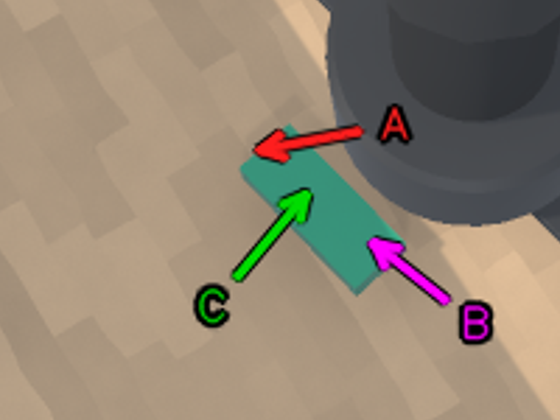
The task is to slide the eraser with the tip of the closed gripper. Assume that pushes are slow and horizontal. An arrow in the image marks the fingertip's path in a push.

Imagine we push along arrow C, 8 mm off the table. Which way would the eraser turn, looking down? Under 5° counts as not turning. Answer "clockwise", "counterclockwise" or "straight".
clockwise
